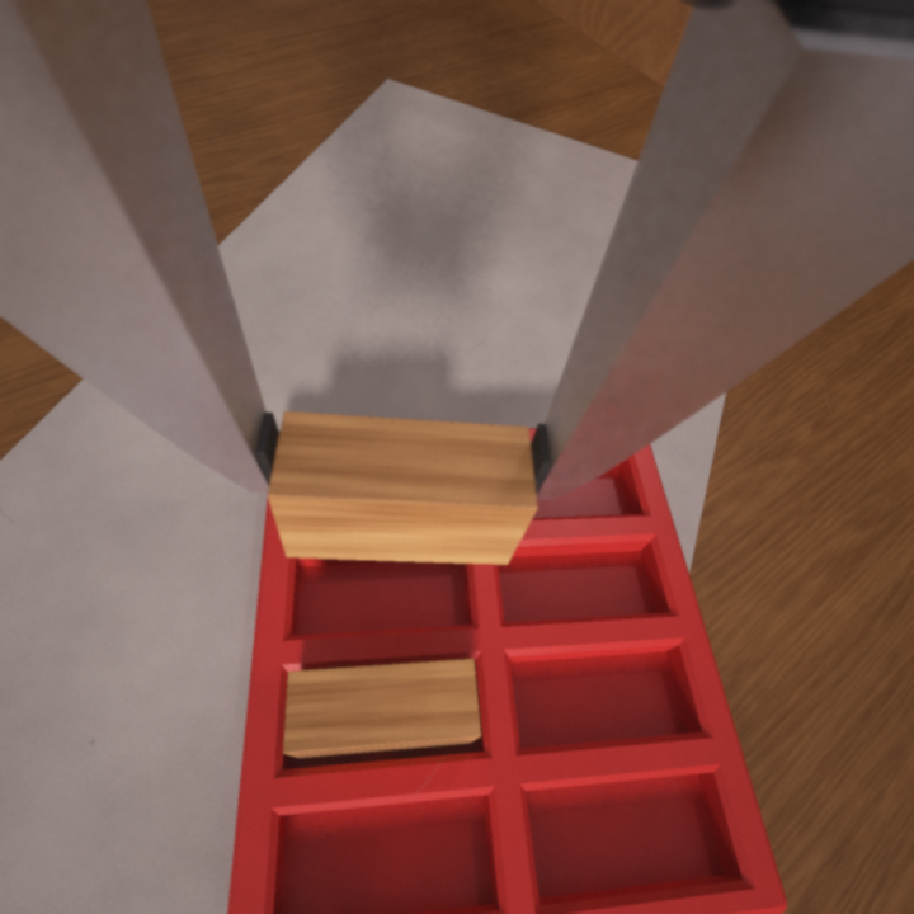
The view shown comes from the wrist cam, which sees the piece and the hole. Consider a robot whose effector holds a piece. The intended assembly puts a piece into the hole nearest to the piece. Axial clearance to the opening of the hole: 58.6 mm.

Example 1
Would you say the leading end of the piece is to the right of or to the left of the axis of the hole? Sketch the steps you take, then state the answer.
Bottom at (401, 522), hole at (382, 588)
Gap along the axis ≈ 58.6 mm
Pushed straight in, it lands at (399, 591)
Its miss has a component of 16.9 px to the right
Scale that way ≈ 2.92 px/mm
Offset = 16.9 / 2.92 = 5.8 mm
Answer: Right

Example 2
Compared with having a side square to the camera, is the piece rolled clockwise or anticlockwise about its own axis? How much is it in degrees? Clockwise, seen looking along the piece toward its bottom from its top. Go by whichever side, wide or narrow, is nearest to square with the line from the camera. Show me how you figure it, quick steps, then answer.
Across its bottom, its midline runs from (292, 518) to (504, 527)
Square to the camera, that would run from (293, 512) to (504, 532)
So it's rolled about 4° anticlockwise
Answer: Anticlockwise, 4°

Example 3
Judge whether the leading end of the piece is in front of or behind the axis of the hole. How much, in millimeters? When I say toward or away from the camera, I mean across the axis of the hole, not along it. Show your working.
Bottom at (401, 522), hole at (382, 588)
Gap along the axis ≈ 58.6 mm
Pushed straight in, it lands at (399, 591)
Its miss has a component of 3.6 px toward the viewer
Scale that way ≈ 2.84 px/mm
Offset = 3.6 / 2.84 = 1.3 mm
Answer: In front, 1.3 mm

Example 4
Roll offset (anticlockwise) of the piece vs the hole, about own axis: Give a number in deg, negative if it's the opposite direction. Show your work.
Across its bottom, its midline runs from (292, 518) to (504, 527)
Matched to the hole, that would run from (292, 525) to (504, 520)
So it's rolled about 4° clockwise
Answer: -4

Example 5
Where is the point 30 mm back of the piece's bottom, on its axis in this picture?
(407, 459)

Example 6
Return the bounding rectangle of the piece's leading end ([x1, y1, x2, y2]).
[286, 482, 507, 564]

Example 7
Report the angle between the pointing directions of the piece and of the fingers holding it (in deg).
3°

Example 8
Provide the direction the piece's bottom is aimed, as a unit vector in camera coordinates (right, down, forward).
[-0.13, 0.54, 0.83]

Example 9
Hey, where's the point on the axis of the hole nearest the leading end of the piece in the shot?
(378, 518)
